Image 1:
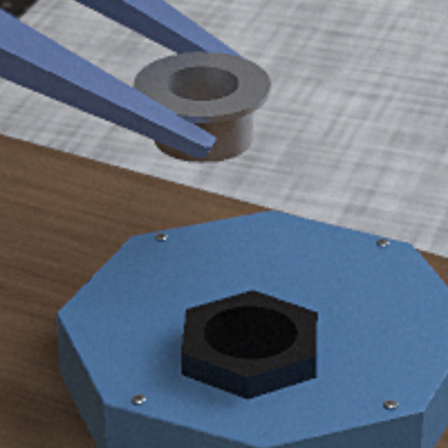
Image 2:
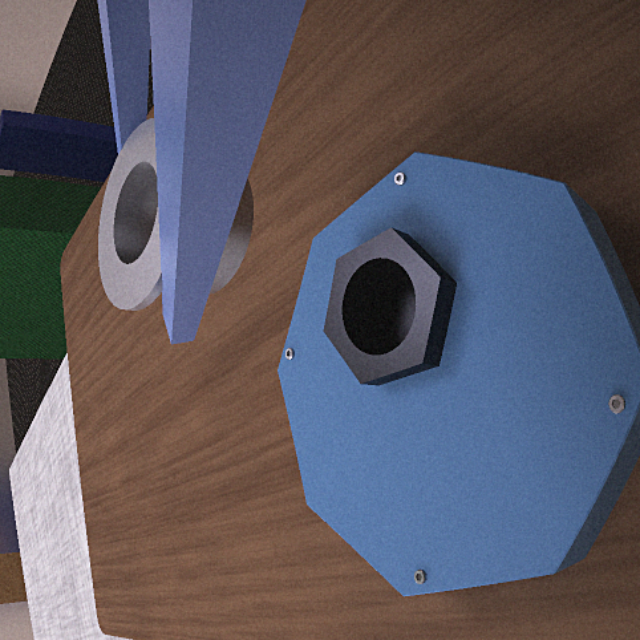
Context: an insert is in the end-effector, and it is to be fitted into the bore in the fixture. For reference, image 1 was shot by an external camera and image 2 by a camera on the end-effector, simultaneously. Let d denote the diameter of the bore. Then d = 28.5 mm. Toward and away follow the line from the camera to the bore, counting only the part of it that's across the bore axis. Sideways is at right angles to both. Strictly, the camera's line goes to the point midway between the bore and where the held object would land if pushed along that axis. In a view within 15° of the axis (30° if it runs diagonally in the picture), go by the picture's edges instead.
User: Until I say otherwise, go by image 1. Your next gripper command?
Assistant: Shift the insert 13.4 mm to the right and 4.5 mm nearer to the camera. Then guide it straight in.
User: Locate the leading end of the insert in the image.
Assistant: (203, 137)
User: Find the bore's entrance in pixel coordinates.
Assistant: (250, 332)
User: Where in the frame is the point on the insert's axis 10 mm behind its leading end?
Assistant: (203, 106)
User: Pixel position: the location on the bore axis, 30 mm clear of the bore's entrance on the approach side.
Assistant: (250, 247)
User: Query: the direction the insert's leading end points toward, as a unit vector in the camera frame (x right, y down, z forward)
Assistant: [-0.04, 0.81, 0.59]
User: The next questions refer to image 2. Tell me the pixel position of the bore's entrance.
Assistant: (376, 306)
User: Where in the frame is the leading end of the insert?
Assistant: (212, 227)
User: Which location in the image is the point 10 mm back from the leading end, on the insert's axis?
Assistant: (168, 218)
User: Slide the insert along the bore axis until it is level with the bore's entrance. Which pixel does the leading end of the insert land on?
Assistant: (410, 278)
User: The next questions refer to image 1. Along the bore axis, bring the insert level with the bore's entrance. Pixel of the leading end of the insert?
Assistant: (206, 323)
